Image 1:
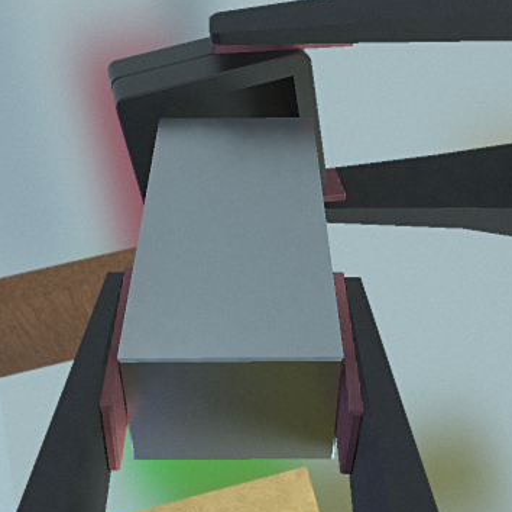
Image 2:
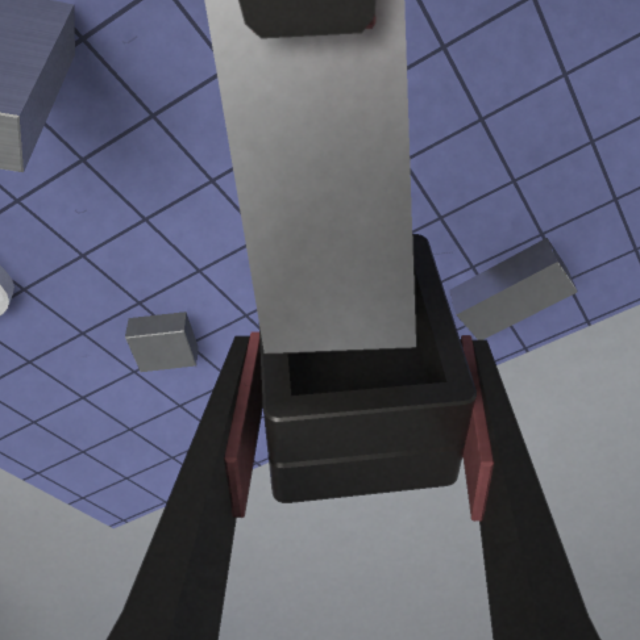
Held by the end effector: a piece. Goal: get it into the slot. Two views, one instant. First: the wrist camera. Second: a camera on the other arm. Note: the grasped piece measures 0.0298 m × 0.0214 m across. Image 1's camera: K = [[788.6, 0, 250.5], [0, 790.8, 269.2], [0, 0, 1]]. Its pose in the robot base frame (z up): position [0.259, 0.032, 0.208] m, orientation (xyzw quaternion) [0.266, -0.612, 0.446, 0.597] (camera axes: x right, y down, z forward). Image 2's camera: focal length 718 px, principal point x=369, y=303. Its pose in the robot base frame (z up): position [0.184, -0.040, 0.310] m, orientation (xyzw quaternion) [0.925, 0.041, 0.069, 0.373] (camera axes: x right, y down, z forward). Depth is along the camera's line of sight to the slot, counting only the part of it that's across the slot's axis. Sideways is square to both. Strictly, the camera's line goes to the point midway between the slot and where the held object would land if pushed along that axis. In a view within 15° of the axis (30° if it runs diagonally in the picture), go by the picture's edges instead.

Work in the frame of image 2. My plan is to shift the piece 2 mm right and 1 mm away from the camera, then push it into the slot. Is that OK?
No. Swing the piece's rear end 5.7° right and 12.8° toward the camera, pivoting on its tip. Twist it 9.0° counterclockwise, as seen from its rear end. Then make that move, and push it straight in.

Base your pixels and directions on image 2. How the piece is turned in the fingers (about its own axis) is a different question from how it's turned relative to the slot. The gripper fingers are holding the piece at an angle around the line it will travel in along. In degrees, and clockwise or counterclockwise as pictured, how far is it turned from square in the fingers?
2.0 degrees, counterclockwise

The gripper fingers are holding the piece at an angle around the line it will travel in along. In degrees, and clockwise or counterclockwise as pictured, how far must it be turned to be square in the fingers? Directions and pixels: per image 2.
2.0 degrees, clockwise
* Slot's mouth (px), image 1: x=228, y=147
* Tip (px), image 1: x=237, y=164
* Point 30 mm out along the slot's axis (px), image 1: x=261, y=217
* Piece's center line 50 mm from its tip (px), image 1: x=233, y=336
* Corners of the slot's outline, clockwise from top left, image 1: x=139, y=114, x=293, y=75, x=308, y=176, x=166, y=214
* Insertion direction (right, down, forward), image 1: [-0.22, -0.54, 0.82]
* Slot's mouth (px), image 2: x=356, y=313
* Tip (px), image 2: x=344, y=297
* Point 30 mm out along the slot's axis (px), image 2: x=362, y=156
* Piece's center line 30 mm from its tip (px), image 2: x=327, y=109
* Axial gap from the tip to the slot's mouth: 4 mm
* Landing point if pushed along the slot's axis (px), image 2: x=344, y=317
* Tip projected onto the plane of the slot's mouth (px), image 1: x=232, y=155

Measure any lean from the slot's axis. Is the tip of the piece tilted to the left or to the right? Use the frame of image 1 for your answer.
The tip is tilted to the right.

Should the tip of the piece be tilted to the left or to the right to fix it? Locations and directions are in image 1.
The tip should be tilted to the left.
